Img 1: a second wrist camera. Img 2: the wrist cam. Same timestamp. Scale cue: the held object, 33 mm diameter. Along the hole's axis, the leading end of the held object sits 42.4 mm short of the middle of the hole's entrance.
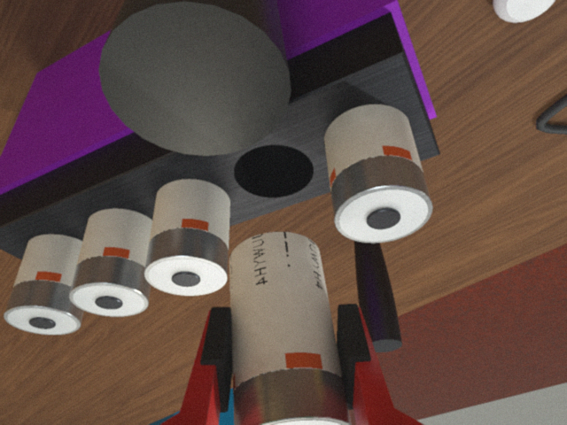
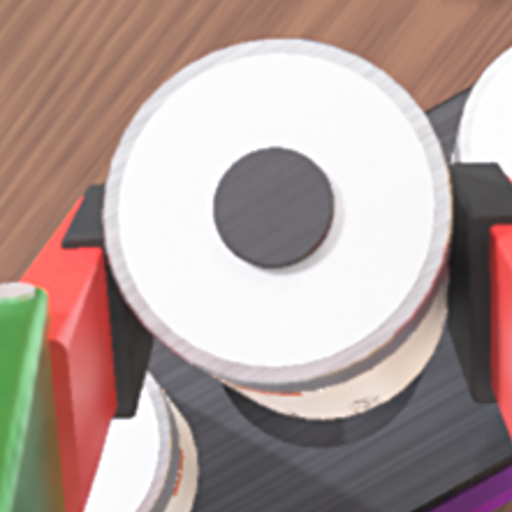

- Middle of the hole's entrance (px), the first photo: [273, 173]
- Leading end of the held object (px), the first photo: [274, 259]
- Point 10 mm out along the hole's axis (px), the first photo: [274, 191]
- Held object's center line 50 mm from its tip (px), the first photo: [289, 397]
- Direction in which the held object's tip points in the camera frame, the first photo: [-0.09, -0.76, 0.64]
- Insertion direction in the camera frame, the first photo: [-0.03, -0.81, 0.59]
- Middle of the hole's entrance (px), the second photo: [319, 342]
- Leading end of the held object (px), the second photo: [321, 293]
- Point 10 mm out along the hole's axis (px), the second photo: [318, 330]
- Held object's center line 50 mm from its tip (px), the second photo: [285, 228]
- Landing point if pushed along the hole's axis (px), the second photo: [324, 348]
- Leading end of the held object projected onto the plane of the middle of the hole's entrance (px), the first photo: [272, 171]
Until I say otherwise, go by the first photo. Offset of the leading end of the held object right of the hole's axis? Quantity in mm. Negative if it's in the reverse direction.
-0.7
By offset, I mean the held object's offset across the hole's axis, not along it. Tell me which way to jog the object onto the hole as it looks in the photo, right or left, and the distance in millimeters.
Right, 0.7 millimeters
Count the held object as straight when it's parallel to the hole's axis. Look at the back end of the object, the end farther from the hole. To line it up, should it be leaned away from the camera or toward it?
Away
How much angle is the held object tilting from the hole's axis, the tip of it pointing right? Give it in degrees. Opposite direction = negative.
-3.7
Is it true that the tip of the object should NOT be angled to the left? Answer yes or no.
yes
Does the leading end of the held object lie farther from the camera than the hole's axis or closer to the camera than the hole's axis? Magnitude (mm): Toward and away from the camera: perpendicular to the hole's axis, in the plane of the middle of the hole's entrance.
Closer, 1.1 mm
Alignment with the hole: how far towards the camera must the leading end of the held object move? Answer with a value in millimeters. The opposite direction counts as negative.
-1.1
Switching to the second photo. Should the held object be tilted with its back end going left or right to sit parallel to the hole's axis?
Right
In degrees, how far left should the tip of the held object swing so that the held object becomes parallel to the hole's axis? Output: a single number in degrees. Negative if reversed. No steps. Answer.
3.5
